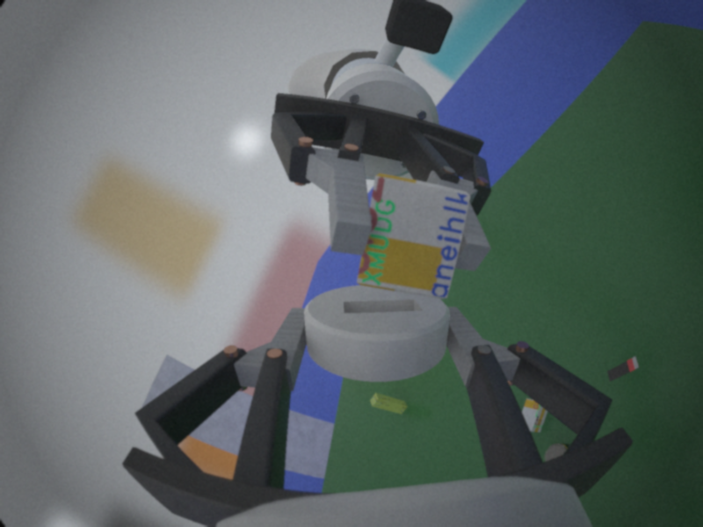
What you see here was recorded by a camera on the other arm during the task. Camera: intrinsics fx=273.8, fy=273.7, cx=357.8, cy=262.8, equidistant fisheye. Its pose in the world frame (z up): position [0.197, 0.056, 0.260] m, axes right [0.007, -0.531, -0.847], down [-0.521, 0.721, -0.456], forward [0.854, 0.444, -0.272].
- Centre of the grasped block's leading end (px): (400, 288)
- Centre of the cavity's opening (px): (381, 306)
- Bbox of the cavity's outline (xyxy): [343, 299, 422, 313]
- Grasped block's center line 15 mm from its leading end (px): (412, 235)
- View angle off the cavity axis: 69°
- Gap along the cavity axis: 13.7 mm
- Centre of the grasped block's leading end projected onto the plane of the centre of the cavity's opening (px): (398, 333)
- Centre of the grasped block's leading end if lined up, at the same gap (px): (382, 269)
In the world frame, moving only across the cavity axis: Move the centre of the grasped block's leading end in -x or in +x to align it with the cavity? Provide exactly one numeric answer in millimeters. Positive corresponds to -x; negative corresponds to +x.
-21.6
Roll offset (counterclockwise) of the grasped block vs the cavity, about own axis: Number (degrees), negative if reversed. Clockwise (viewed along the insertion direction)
-6
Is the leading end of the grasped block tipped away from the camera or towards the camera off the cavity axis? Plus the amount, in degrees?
1° away
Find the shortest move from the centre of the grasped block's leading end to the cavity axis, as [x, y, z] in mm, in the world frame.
[21.6, 8.3, -1.3]
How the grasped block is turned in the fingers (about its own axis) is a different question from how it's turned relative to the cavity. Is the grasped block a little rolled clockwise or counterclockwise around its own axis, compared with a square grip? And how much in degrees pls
12° clockwise
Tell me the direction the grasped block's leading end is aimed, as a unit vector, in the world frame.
[-0.30, 0.88, -0.36]
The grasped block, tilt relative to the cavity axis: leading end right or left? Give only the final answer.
Left
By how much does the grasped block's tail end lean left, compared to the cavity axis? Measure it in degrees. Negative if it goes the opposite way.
-10
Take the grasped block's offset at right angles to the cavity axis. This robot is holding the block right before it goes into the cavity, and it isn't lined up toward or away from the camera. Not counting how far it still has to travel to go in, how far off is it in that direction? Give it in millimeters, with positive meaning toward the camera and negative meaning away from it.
+22.4 mm
